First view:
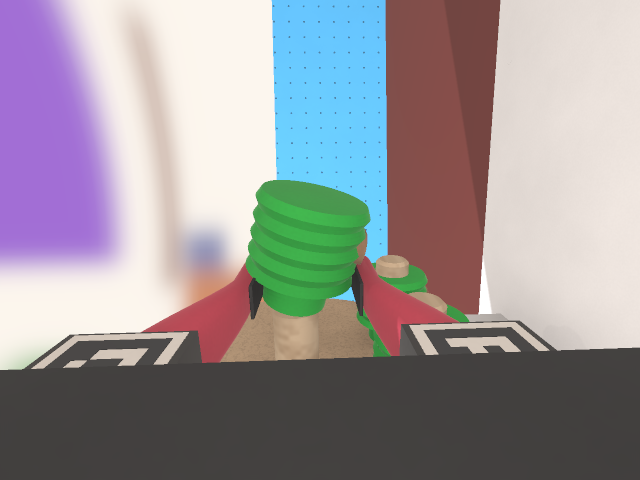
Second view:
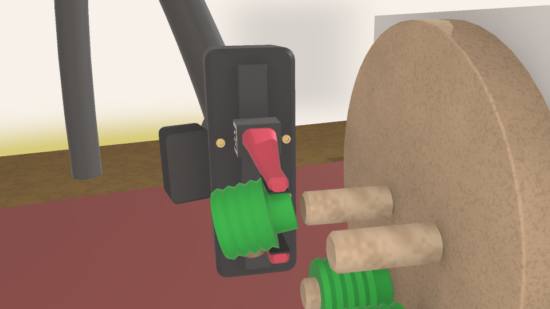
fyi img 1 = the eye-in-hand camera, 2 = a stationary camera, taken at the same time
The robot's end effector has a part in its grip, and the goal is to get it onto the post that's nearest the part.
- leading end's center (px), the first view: (293, 297)
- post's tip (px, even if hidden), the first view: (295, 303)

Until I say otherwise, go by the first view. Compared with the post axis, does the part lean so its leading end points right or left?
left

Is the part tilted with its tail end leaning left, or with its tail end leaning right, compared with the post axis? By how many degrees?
right, 13°
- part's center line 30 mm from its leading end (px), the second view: (224, 223)
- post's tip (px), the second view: (302, 208)
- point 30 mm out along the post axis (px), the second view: (231, 214)
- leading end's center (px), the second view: (293, 206)
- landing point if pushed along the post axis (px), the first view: (294, 308)

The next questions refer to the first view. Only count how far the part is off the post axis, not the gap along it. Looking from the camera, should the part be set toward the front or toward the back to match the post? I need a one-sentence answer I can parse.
It should be set toward the back.

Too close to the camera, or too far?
Too close.
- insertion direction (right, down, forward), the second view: [0.98, -0.06, 0.17]

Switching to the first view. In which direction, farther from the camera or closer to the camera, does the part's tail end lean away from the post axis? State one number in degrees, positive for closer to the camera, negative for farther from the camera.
8

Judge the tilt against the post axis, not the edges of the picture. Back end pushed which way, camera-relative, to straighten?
Away from the camera.
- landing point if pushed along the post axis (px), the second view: (301, 205)
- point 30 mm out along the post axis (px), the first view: (291, 208)
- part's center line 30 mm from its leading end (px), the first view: (314, 203)

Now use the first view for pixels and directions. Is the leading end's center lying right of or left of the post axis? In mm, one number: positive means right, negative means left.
-0.4
